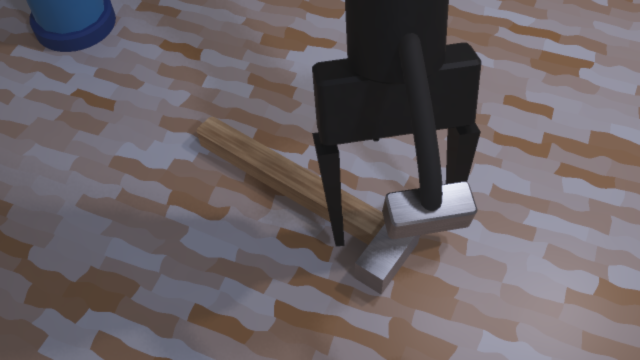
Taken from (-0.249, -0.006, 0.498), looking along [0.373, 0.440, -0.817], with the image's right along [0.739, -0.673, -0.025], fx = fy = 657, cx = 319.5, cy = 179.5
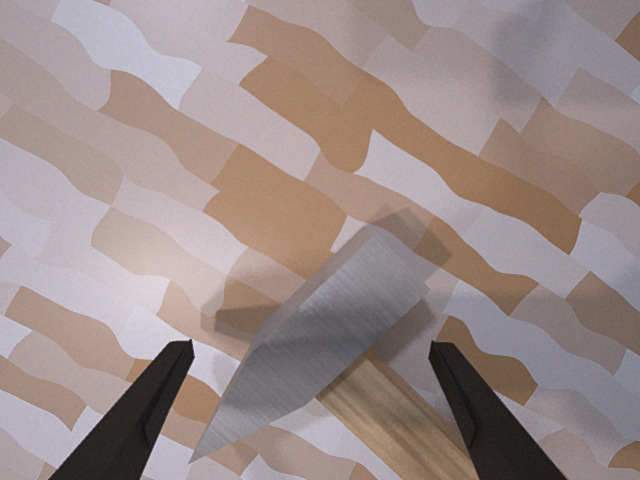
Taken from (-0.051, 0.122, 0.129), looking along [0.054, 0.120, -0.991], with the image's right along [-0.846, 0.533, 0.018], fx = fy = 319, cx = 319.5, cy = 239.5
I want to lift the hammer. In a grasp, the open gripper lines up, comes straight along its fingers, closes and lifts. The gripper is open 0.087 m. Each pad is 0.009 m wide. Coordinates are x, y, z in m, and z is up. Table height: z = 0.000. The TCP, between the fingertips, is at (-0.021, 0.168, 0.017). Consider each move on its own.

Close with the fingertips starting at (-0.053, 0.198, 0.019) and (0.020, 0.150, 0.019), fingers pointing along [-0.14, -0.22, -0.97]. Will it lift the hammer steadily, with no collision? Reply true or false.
false

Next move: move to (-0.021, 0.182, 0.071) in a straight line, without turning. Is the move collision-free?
Yes

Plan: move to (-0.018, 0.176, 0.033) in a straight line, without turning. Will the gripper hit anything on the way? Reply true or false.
false
